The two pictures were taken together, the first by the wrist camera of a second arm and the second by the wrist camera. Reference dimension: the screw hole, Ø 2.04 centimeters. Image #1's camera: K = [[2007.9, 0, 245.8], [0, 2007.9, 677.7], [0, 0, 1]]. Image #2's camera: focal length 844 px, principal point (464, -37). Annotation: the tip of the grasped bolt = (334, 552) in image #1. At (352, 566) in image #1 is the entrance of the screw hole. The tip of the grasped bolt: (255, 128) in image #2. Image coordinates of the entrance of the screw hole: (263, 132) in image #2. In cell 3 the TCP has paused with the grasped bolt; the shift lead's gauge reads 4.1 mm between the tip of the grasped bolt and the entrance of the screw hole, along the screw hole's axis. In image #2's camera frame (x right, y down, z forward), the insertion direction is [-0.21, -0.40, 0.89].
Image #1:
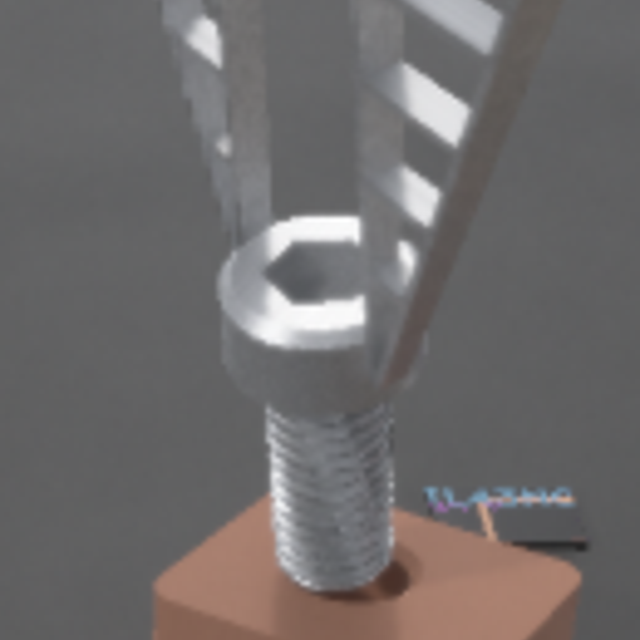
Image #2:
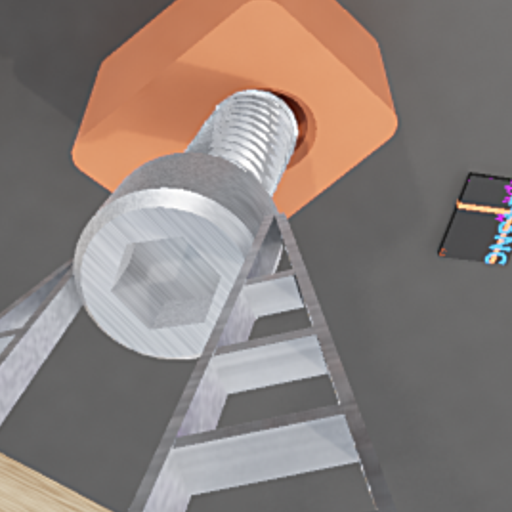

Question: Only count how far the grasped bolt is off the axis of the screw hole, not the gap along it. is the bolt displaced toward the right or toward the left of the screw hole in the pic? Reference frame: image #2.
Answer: toward the left
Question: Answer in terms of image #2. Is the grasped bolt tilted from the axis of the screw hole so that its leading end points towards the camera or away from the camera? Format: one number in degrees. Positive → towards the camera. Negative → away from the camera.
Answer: -10
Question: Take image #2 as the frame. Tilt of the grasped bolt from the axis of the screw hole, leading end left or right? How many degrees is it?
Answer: Right, 13°
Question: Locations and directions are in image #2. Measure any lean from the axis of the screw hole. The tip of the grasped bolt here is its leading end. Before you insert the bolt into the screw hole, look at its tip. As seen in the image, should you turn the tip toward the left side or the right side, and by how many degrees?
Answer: The left side, 13 degrees
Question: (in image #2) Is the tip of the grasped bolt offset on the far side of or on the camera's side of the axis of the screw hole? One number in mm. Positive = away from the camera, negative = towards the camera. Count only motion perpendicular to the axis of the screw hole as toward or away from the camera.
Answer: -4.1
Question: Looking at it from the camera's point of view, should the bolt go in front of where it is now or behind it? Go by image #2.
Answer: behind
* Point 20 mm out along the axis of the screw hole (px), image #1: (360, 461)
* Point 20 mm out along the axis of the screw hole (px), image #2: (263, 187)
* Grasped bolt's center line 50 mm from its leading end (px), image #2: (183, 252)
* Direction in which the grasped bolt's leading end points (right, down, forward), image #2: [0.00, -0.23, 0.97]
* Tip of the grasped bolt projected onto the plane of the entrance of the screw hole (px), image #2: (255, 118)
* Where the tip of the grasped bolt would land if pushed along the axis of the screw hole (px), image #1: (333, 574)
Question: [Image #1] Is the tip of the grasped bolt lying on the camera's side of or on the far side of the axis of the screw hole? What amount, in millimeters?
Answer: Camera's side, 3.2 mm
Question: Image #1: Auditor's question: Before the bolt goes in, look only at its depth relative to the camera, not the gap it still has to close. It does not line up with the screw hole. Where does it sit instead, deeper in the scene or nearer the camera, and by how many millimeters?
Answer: Nearer the camera, 3.2 mm
